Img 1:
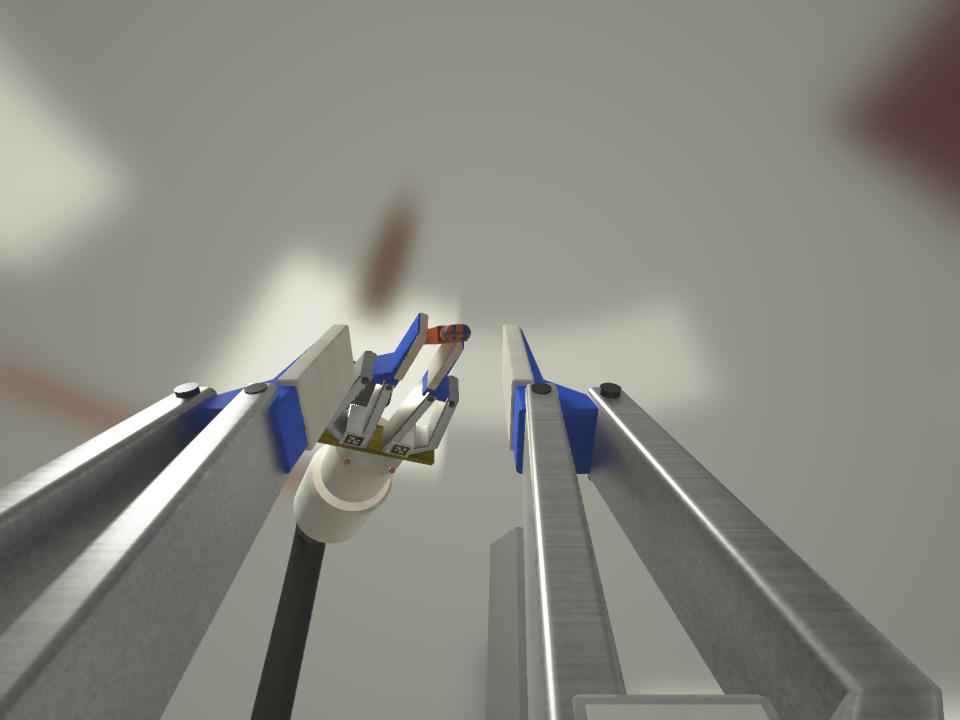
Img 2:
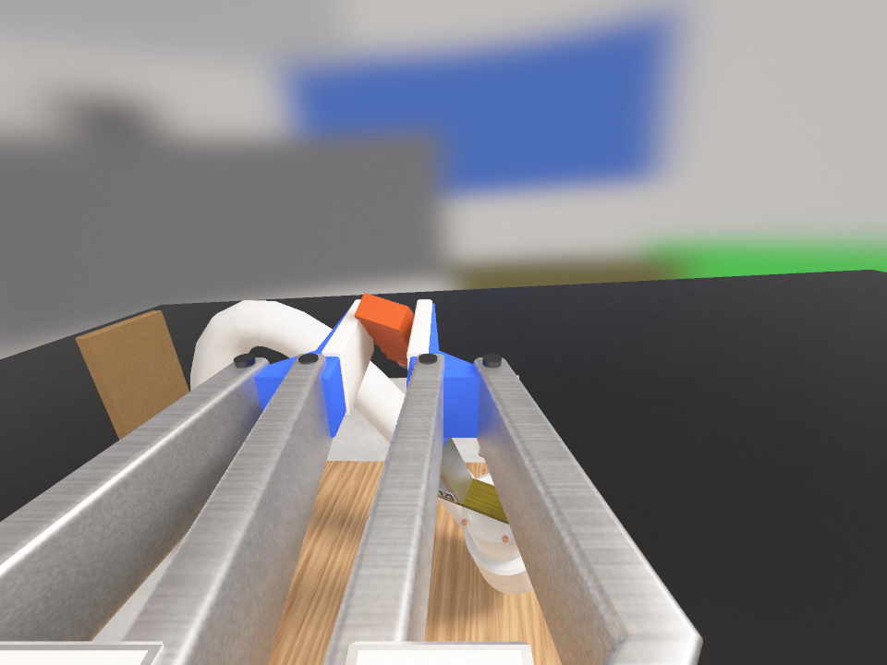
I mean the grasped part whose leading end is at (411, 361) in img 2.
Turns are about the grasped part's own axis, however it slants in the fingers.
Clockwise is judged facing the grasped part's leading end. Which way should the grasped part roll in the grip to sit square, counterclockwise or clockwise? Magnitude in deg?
20° clockwise
